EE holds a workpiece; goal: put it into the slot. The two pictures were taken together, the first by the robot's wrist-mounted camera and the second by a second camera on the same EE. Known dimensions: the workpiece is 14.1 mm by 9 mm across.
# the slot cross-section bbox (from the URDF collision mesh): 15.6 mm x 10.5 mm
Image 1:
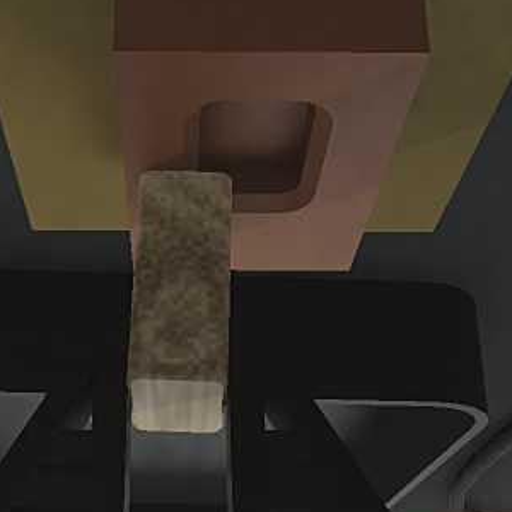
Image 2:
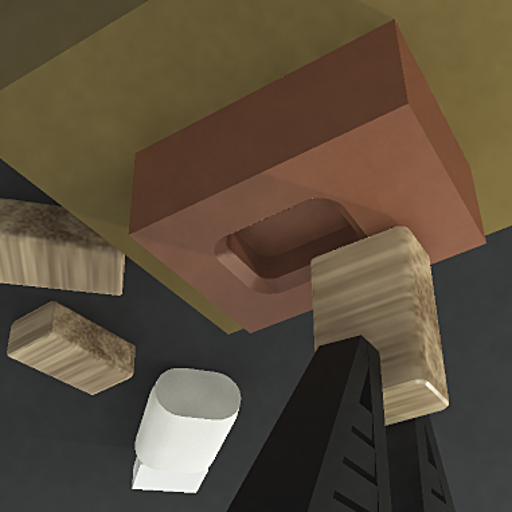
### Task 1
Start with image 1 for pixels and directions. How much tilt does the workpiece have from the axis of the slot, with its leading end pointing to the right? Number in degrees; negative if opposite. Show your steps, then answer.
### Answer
Leading end at (185, 209)
20 mm back along its center line: (178, 387)
If it were straight, that would be at (185, 390)
The difference has a component of 7.0 px to the left
At about 10.38 px/mm, that's 7.0 / 10.38 = 0.7 mm
Its tail end leans asin(0.7 / 20) = 2° that way, so its leading end points to the right
Answer: 2
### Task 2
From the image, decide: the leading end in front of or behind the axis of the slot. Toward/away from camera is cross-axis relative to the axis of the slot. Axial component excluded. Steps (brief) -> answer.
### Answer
Image 1: leading end at (185, 209), slot at (253, 162)
Image 2: leading end at (369, 259), slot at (293, 249)
Let g be the gap along the axis, d the offset away from image 1's camera, and s the offset to the right in image 1
s ≈ -6.8 mm
In image 1 it looks 4.4 mm out along the axis: 0.83 g + 0.56 d + 0.02 s = 4.4
In image 2 it looks 1.5 mm out along the axis: 0.76 g - 0.35 d - 0.55 s = 1.5
Solving: g = 0.5 mm, d = 7.4 mm
Answer: behind
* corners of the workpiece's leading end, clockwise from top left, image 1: (139, 167), (233, 170), (226, 246), (144, 243)
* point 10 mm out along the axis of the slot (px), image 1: (255, 254)
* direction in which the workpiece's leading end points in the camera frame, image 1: [0.04, -0.93, 0.37]
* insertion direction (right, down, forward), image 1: [0.00, -0.94, 0.34]
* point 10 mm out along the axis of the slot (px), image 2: (296, 313)
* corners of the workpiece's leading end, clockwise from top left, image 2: (306, 258), (404, 221), (432, 259), (339, 292)
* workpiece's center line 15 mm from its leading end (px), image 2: (379, 358)
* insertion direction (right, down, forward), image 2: [-0.09, -0.88, 0.47]
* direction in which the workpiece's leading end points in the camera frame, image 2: [-0.08, -0.90, 0.43]
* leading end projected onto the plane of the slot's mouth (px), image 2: (369, 256)
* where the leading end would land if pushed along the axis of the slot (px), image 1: (185, 205)
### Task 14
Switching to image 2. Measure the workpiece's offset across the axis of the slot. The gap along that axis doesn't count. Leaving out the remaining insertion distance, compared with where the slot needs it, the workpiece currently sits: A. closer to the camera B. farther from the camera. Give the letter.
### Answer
B
